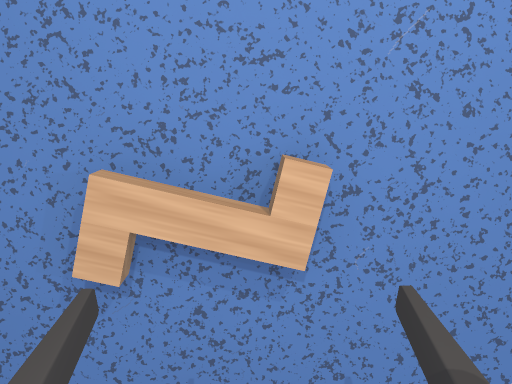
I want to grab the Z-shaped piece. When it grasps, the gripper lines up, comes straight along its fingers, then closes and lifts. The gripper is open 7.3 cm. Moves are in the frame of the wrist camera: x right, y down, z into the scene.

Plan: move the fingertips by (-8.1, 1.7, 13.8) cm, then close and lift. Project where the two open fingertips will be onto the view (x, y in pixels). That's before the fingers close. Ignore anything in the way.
(46, 267) and (175, 266)

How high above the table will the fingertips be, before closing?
0.5 cm

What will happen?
It's held firmly, and lifts cleanly.

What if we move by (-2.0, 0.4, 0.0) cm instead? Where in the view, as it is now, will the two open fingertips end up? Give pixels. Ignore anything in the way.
(14, 316) and (315, 312)

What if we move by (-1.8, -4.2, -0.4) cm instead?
(13, 121) and (326, 120)

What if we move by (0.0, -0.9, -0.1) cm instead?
(94, 263) and (398, 260)

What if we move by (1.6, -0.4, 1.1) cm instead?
(170, 273) and (440, 270)

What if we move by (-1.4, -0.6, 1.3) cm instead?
(62, 264) and (329, 262)
